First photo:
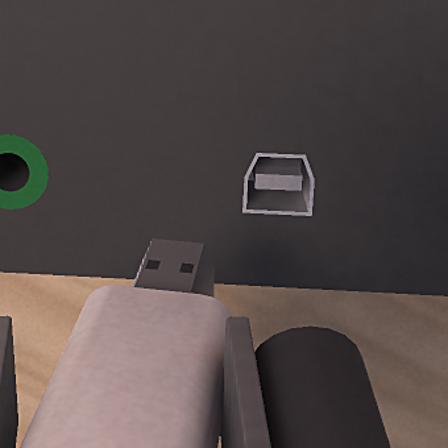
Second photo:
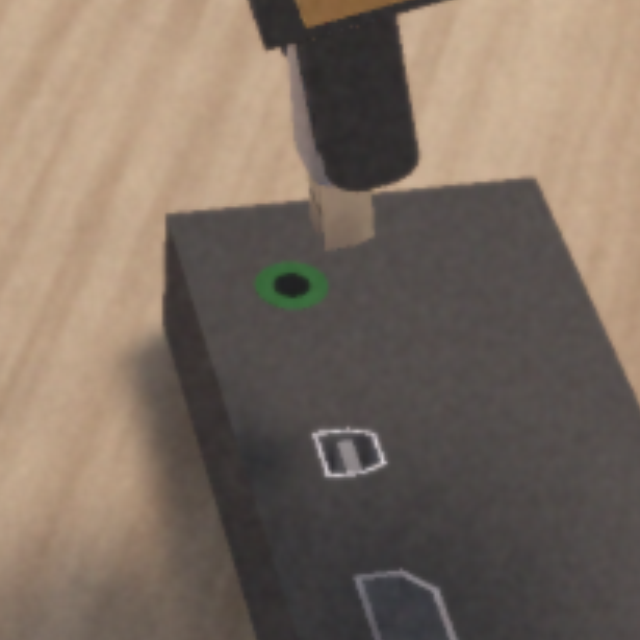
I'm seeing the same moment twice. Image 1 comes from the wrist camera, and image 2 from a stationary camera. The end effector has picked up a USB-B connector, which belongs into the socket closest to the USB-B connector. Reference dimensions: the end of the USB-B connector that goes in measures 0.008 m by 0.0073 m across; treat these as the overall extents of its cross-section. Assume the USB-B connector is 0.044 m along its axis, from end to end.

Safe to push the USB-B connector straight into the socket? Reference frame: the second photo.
No. Tilt the USB-B connector's back end 7° to the right and 5° nearer to the camera, pivoting on its tip. Move the USB-B connector 3 mm to the right and 13 mm nearer to the camera. Then push it straight in.
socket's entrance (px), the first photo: (278, 184)
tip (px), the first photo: (178, 269)
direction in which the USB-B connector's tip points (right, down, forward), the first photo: [0.21, -0.35, 0.91]
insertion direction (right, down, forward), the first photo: [0.09, -0.27, 0.96]
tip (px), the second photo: (343, 232)
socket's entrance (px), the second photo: (350, 451)
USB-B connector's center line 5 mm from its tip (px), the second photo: (341, 202)
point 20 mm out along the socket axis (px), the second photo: (359, 344)
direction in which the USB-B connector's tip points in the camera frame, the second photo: [0.09, 0.79, 0.60]
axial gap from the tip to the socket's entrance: 29 mm
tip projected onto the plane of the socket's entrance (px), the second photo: (330, 391)
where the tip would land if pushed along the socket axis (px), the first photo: (184, 178)
